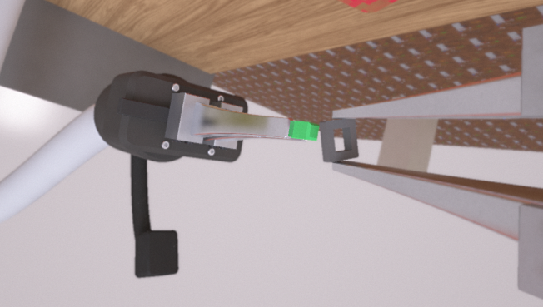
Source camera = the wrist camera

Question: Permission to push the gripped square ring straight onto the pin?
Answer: No. Swing the gripped square ring's tail end 6.2° toward the bottom of the picture and 6.2° to the far side, pivoting on its leading end. Twist it 14.4° clockwise, as seen from its tail end. Move the gripped square ring 2.5 mm toward the top of the picture. Then guide it straight on.

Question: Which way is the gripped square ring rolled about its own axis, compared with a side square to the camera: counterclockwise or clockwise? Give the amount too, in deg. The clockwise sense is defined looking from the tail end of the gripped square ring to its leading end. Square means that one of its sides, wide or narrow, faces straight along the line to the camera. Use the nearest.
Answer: Counterclockwise, 4.4°
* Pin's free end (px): [314, 131]
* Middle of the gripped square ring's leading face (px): [335, 140]
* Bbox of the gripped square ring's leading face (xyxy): [318, 118, 351, 162]
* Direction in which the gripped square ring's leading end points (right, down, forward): [-0.52, 0.06, 0.85]

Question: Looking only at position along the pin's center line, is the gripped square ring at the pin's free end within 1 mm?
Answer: No
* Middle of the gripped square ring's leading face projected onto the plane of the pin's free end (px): [313, 137]
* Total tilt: 8.8°
